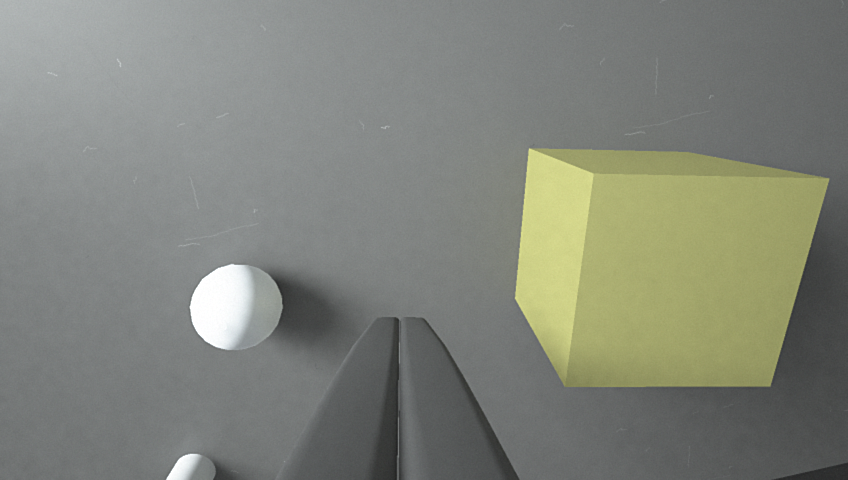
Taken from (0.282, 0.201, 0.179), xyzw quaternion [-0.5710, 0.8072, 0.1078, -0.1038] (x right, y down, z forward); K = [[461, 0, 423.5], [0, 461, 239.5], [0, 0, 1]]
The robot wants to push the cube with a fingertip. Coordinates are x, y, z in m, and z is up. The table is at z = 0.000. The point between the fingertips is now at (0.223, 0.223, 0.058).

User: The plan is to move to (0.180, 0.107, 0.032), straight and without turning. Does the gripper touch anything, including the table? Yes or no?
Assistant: Yes

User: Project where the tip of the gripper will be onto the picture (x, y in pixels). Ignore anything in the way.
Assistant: (746, 290)
